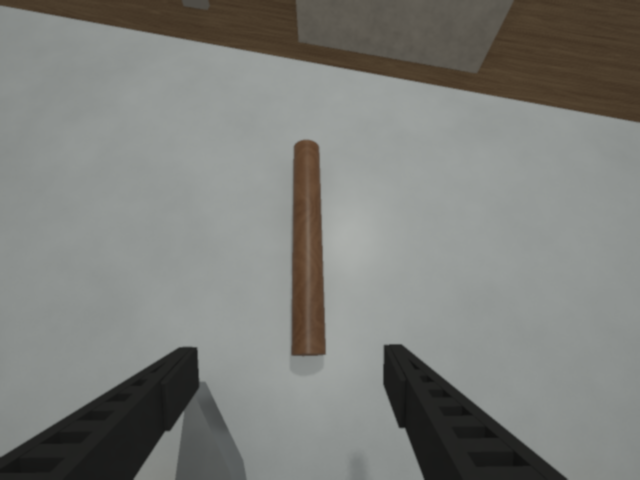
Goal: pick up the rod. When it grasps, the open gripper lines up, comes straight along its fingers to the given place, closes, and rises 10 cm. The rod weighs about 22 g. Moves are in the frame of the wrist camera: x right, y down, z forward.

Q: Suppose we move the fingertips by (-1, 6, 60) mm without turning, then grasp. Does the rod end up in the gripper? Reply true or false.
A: true
